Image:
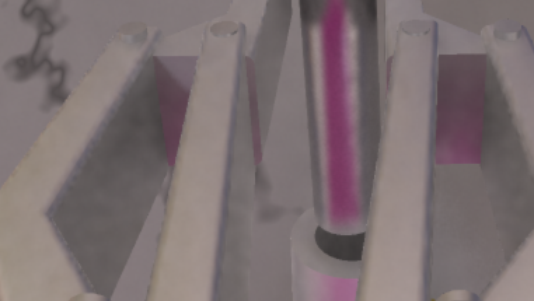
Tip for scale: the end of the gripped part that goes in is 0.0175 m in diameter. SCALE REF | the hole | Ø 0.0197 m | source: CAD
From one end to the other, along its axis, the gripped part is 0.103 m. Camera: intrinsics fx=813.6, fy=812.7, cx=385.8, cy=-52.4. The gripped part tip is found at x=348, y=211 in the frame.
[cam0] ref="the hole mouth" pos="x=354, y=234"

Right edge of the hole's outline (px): x=393, y=233
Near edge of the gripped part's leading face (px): x=349, y=235
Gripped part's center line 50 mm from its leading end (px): x=339, y=33
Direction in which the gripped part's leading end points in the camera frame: [0.03, 0.93, 0.35]

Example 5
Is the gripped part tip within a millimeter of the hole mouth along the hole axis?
No
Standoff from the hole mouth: 5.1 mm
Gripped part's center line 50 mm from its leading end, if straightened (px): x=346, y=29
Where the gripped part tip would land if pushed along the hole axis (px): x=349, y=228
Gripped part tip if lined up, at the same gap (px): x=353, y=217

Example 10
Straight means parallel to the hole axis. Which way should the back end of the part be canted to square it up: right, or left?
It should be canted right.

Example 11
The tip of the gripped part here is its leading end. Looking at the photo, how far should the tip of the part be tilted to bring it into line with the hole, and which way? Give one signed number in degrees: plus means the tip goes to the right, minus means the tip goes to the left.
-2°

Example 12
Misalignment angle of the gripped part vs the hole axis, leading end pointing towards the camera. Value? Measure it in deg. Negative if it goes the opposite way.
-2

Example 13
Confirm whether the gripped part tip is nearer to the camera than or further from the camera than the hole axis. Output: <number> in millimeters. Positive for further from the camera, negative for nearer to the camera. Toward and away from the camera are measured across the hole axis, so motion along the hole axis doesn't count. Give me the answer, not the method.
2.3
